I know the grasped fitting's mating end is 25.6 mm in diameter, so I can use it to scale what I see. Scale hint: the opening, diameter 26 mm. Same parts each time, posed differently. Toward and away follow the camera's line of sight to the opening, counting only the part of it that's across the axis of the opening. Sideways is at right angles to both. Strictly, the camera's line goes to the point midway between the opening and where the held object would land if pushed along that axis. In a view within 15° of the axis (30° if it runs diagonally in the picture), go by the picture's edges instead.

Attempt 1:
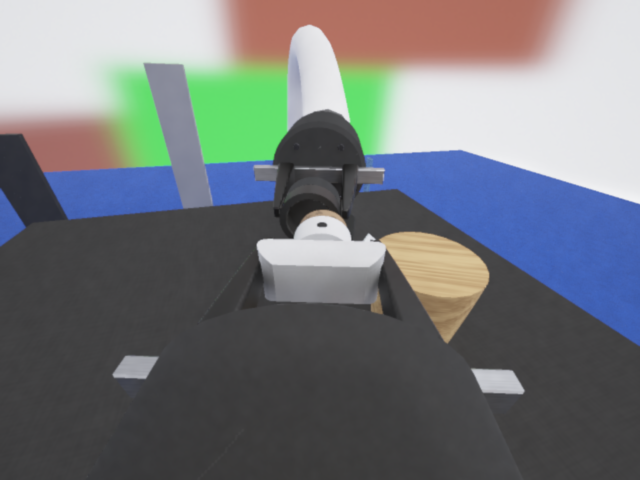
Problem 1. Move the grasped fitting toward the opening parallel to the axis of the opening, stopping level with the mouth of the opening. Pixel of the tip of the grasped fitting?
(323, 222)
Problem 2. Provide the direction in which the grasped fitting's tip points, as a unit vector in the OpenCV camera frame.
[0.04, -0.55, 0.83]

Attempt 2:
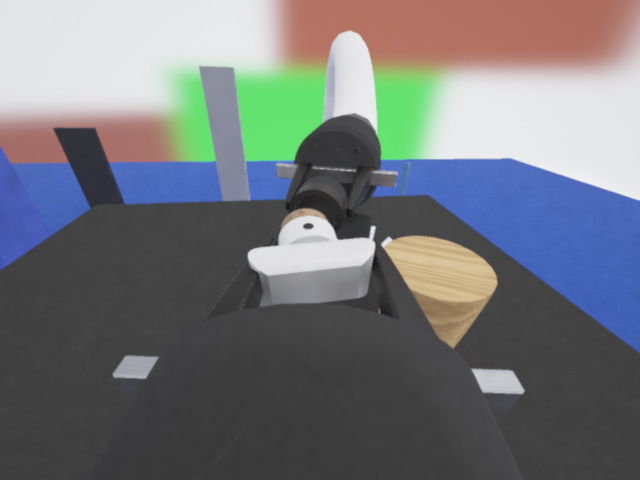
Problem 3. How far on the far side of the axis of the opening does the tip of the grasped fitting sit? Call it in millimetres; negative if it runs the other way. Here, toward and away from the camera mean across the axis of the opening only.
-5.1
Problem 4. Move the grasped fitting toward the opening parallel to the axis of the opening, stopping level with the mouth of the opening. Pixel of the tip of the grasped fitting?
(315, 207)
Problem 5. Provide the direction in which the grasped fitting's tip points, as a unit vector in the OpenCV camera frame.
[-0.16, -0.61, 0.78]

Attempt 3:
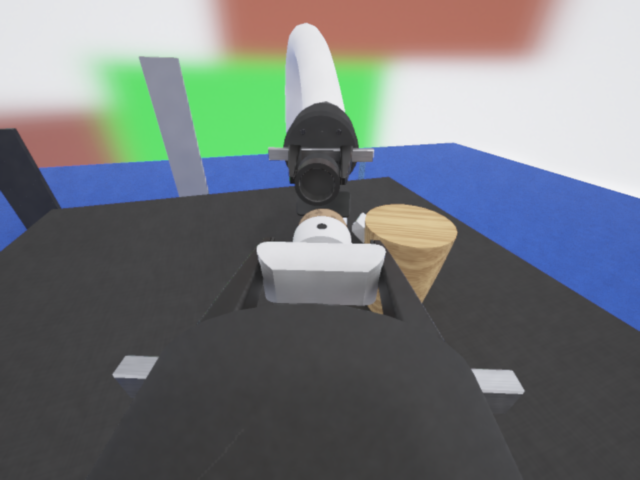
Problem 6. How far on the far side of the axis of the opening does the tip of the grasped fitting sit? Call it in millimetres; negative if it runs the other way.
-4.7
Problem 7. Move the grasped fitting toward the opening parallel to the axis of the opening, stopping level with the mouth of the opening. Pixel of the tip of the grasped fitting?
(325, 180)
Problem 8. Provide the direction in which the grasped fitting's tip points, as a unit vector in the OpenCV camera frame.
[0.03, -0.61, 0.79]

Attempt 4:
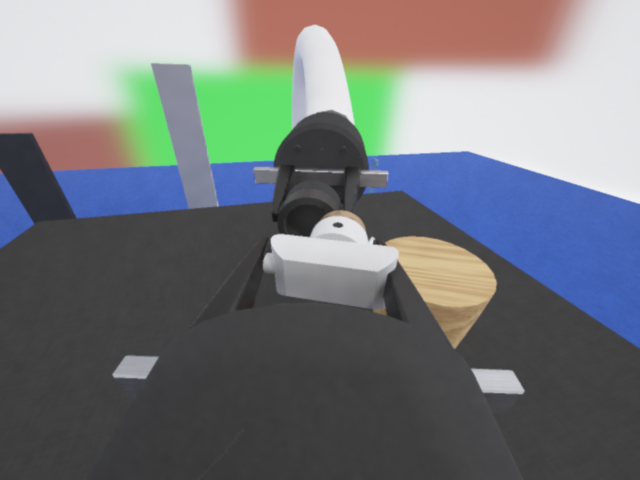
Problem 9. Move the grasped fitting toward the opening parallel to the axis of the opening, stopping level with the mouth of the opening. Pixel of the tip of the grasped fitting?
(341, 229)
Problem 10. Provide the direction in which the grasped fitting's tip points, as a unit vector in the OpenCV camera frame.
[0.20, -0.54, 0.82]

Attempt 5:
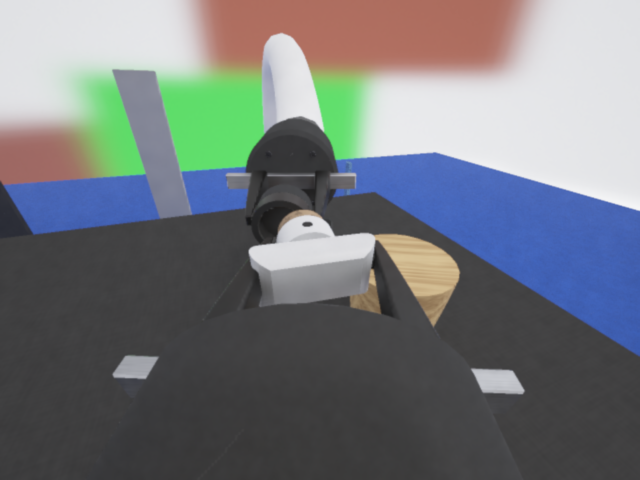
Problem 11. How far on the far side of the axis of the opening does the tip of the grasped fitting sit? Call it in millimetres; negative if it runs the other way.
-5.8
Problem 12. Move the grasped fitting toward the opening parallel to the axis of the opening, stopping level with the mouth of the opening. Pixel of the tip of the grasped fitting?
(302, 222)
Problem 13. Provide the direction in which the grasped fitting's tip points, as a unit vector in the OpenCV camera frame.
[-0.22, -0.54, 0.81]

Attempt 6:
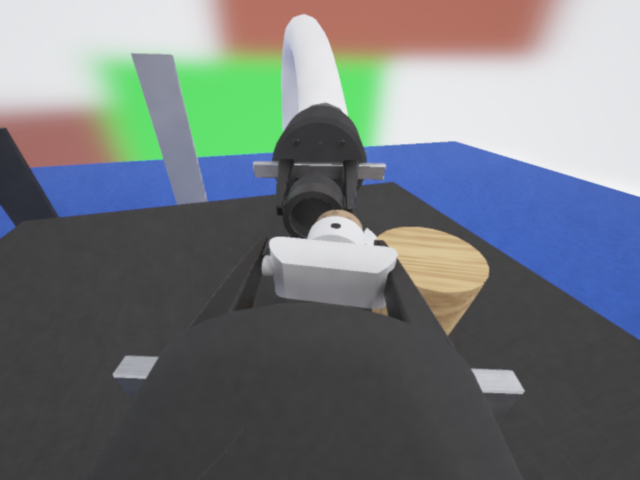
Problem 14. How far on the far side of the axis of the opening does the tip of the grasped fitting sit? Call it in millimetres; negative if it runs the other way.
0.5
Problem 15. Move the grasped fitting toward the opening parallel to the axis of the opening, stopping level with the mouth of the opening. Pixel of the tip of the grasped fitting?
(338, 221)
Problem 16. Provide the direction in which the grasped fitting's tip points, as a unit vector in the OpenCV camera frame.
[0.16, -0.57, 0.80]

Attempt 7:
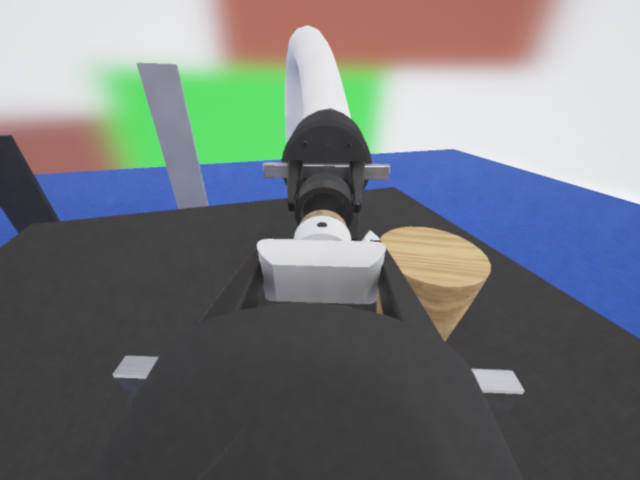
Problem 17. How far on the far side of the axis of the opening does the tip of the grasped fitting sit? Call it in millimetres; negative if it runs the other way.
0.0
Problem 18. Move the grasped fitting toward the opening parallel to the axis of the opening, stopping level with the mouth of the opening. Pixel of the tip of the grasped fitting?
(323, 214)
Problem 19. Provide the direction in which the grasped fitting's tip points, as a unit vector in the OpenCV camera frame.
[0.04, -0.55, 0.83]

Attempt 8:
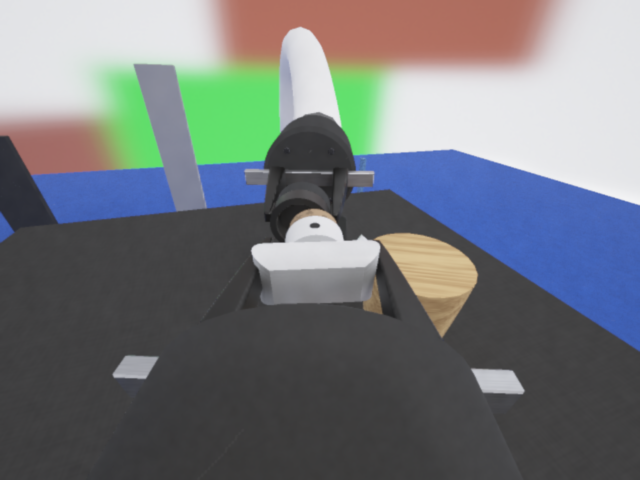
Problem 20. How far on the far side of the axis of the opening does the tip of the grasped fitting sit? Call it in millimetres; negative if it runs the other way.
-4.9
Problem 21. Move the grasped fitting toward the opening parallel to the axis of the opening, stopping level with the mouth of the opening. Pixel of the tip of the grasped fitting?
(314, 220)
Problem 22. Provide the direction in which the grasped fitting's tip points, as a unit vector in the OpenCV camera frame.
[-0.06, -0.59, 0.81]
